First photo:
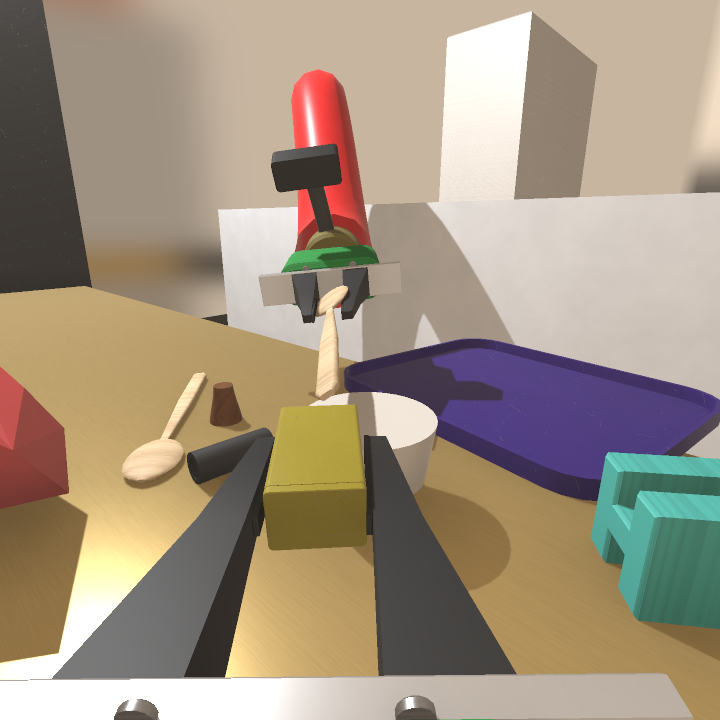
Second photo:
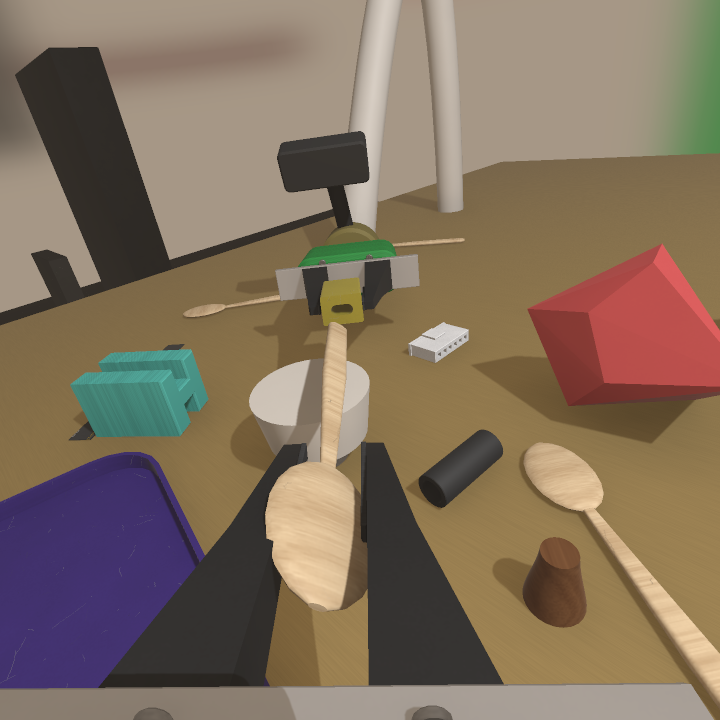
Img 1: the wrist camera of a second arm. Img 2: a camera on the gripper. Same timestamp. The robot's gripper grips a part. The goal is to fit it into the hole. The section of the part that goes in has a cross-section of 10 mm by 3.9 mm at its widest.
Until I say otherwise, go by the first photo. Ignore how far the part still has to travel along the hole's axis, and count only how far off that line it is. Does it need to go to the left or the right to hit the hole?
left

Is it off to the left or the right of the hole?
right

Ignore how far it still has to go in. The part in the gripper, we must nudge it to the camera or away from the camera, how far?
To the camera, 0.7 mm.
